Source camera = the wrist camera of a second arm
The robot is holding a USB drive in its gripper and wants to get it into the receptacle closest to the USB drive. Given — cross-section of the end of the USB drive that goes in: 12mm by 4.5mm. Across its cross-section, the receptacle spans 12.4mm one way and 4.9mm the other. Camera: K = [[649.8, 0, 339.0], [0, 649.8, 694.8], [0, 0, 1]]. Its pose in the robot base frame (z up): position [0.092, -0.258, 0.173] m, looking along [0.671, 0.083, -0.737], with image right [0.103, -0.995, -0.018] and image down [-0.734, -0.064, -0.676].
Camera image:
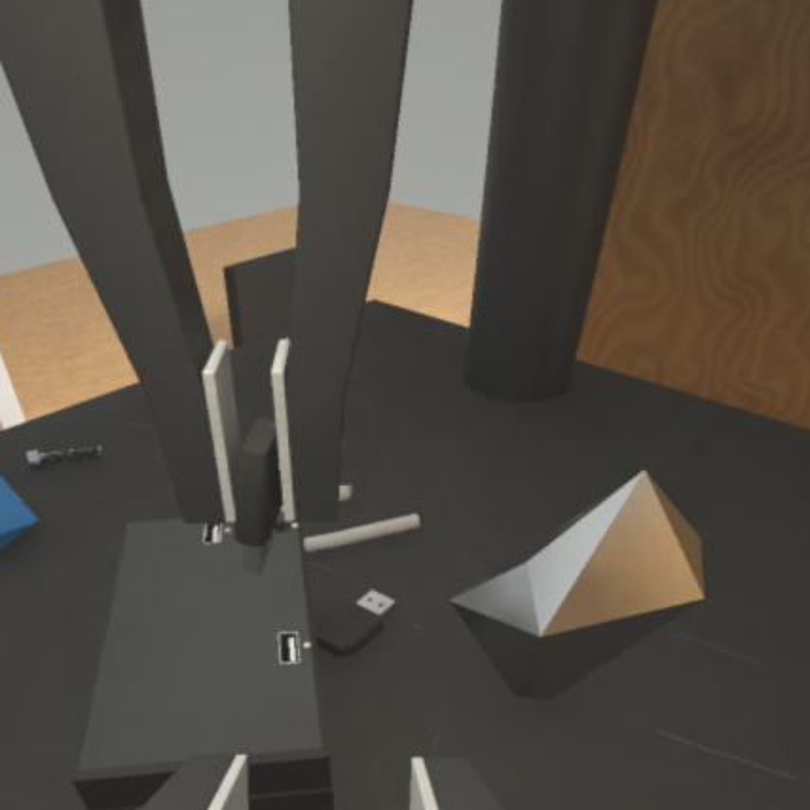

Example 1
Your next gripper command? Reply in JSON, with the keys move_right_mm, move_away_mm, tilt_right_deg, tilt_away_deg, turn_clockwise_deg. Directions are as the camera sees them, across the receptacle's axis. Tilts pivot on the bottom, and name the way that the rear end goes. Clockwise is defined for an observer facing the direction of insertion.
{"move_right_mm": 5.3, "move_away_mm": -1.9, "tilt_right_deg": -7, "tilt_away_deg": 11, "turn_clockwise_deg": -19}
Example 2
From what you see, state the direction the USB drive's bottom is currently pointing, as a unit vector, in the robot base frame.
[0.15, 0.16, -0.98]
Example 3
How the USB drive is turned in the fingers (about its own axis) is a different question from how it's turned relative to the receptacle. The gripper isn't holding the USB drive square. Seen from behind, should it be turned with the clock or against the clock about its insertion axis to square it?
It should be turned against the clock.
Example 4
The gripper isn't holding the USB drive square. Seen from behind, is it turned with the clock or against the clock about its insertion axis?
It's turned with the clock.
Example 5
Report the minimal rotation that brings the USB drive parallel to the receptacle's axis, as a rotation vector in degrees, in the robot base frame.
[-9, 9, 0]
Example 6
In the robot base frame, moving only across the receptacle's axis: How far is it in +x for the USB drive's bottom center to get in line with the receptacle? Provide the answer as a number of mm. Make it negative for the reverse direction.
-0.6
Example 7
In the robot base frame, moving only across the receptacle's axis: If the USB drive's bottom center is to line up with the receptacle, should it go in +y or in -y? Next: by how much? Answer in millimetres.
5.7 mm -y
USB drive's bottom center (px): (258, 557)
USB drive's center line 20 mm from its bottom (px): (260, 494)
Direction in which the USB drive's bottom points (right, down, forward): [-0.12, 0.54, 0.83]
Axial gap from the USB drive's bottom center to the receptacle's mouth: 30.3 mm
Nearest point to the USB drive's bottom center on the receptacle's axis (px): (279, 559)
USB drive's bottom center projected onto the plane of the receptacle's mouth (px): (269, 644)
